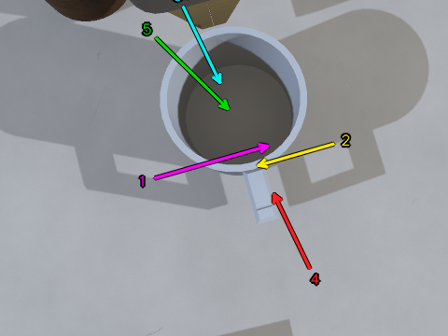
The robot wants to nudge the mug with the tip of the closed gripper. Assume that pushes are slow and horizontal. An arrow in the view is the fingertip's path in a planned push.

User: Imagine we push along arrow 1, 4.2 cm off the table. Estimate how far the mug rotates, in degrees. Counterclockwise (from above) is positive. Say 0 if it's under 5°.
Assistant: 38

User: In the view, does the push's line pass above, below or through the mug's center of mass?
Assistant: Below it

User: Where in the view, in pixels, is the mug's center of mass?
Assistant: (239, 120)

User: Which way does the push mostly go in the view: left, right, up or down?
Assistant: right

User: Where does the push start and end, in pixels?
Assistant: From (155, 178) to (267, 146)
